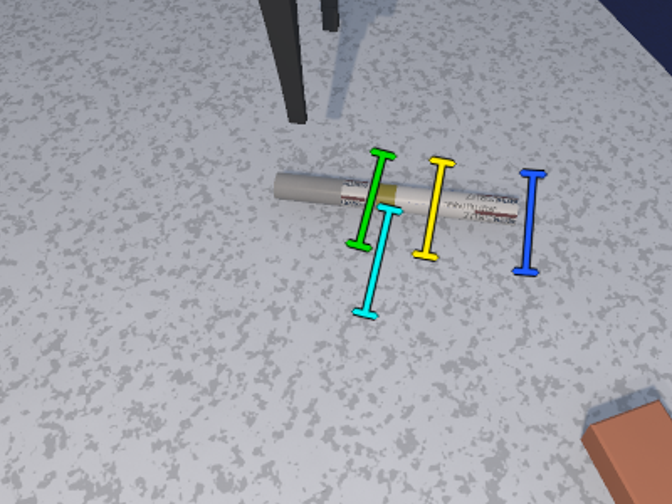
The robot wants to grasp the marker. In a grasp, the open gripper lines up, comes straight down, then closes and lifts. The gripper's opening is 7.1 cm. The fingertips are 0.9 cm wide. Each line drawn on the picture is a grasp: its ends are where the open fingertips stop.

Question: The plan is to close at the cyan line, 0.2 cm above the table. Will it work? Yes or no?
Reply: No
